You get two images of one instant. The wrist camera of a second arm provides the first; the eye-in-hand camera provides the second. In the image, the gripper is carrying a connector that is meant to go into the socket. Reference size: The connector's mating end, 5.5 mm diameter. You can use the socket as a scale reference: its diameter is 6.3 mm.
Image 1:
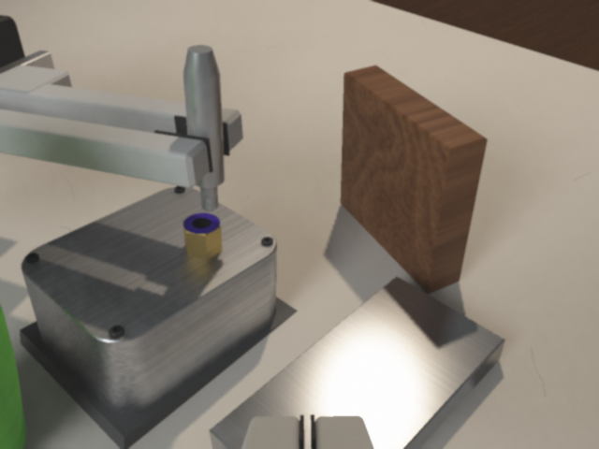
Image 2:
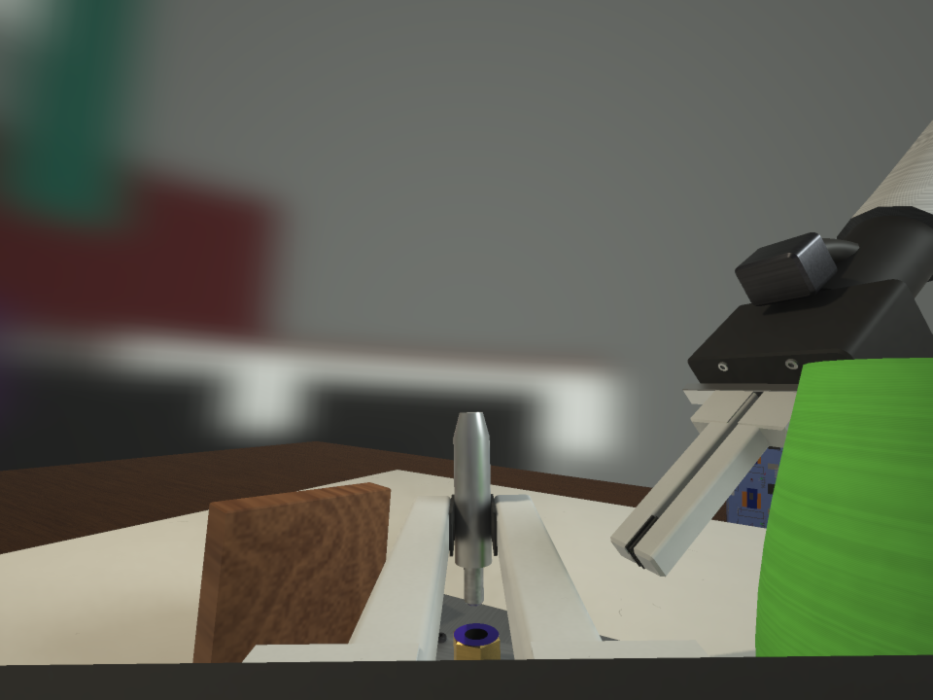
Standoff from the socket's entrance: 6.6 mm
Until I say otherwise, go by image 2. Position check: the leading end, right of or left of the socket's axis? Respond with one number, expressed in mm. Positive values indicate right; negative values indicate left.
-0.4
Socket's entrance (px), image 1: (201, 223)
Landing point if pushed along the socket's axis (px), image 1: (211, 224)
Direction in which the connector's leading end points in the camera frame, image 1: [-0.03, 0.82, 0.57]
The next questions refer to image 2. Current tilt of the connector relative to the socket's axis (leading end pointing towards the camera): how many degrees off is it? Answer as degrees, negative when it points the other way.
0
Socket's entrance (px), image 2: (476, 634)
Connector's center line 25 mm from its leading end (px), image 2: (472, 510)
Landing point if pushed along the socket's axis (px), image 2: (474, 628)
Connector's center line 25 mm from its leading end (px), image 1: (205, 139)
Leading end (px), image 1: (210, 208)
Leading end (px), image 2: (474, 603)
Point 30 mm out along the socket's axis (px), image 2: (474, 518)
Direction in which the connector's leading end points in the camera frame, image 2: [0.01, 0.99, -0.12]
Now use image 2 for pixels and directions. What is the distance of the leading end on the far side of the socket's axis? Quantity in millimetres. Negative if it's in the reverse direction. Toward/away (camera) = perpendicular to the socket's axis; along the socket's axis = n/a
3.2
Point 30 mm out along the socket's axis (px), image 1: (195, 142)
